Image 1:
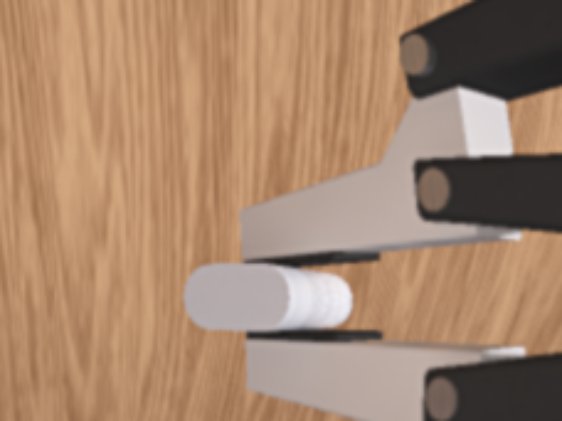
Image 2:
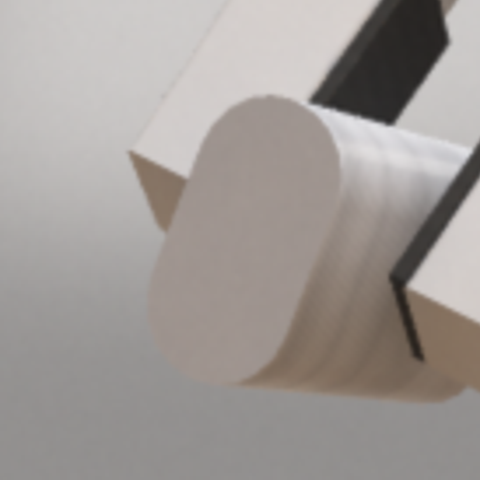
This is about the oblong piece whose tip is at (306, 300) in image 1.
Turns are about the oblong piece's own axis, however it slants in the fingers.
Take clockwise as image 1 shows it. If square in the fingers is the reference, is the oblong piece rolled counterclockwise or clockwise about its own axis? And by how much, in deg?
2° clockwise

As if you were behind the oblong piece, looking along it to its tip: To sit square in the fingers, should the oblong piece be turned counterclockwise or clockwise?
Counterclockwise

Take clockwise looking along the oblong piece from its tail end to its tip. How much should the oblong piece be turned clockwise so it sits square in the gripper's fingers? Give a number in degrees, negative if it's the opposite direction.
-2

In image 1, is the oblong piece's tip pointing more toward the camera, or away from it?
Away
